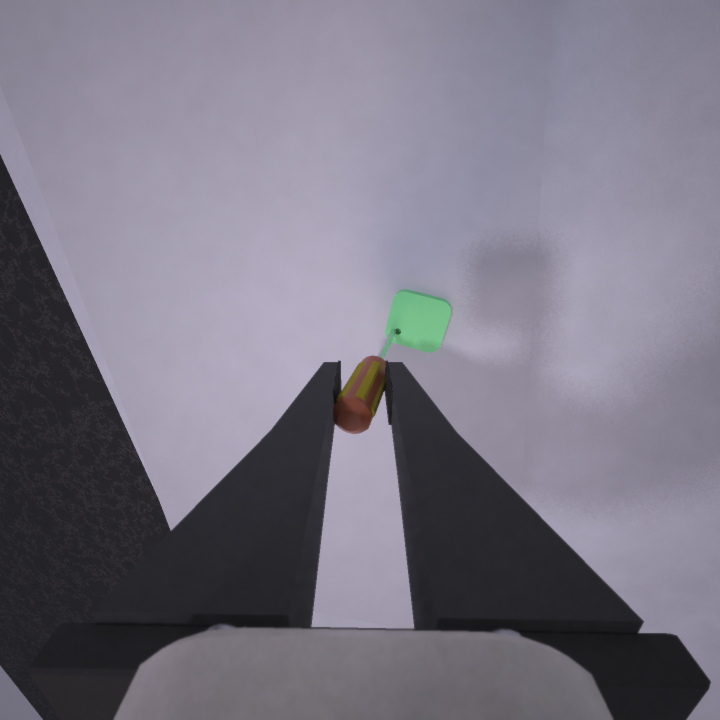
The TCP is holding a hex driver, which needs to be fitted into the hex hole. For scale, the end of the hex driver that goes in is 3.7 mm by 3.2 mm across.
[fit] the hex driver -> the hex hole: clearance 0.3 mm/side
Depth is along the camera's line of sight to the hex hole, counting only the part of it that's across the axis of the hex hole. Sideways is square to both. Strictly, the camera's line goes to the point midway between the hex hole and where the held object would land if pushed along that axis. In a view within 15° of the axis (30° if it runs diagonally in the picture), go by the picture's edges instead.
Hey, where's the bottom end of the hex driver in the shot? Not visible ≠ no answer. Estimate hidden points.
(393, 331)
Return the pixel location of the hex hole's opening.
(397, 331)
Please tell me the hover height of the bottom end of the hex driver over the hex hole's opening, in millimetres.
2 mm
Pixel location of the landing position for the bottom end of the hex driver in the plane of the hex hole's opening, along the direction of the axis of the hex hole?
(393, 330)
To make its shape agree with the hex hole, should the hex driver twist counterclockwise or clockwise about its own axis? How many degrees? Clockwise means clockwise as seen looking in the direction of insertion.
Unclear from this view: somewhere between 41 deg clockwise and 0 deg. I'd look again from closer, or from another side.
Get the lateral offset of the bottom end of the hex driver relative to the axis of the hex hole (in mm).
3 mm
